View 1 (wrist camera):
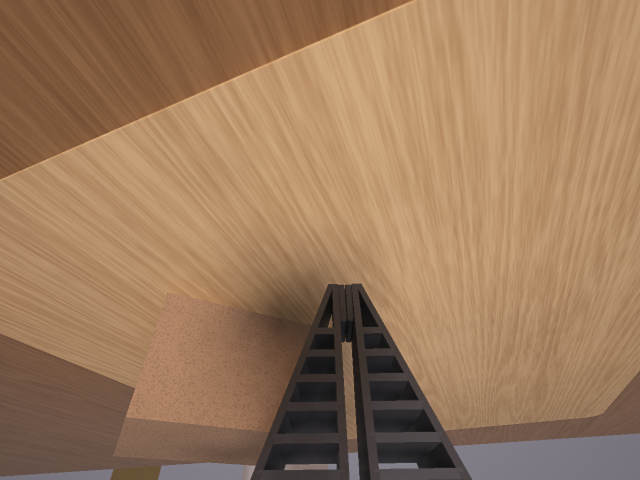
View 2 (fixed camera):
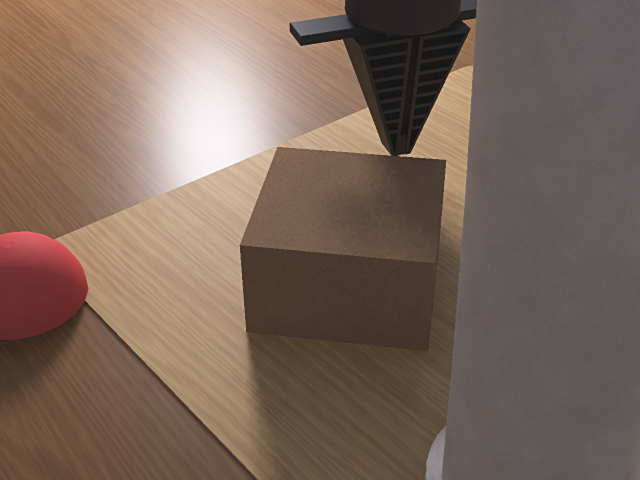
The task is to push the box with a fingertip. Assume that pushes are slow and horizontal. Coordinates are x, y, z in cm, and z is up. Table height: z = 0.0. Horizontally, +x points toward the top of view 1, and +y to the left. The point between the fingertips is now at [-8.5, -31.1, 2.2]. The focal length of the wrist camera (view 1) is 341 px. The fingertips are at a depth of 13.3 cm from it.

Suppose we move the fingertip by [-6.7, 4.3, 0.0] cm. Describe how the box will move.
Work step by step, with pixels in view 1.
The push goes from [344, 296] to [256, 363].
In view 1, it goes mostly left.
The center of mass is at [225, 392]. Projected to the push's height, it's at [227, 380].
The push's line passes through the center of mass.
Pushing left, through the center of mass, slides it with almost no turn.
Answer: It slides along with almost no turn.

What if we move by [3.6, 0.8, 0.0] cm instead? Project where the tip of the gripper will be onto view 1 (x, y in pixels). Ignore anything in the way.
[323, 235]

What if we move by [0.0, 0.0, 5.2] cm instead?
[353, 450]

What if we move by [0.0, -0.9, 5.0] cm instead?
[384, 444]

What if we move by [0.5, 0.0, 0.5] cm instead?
[345, 301]
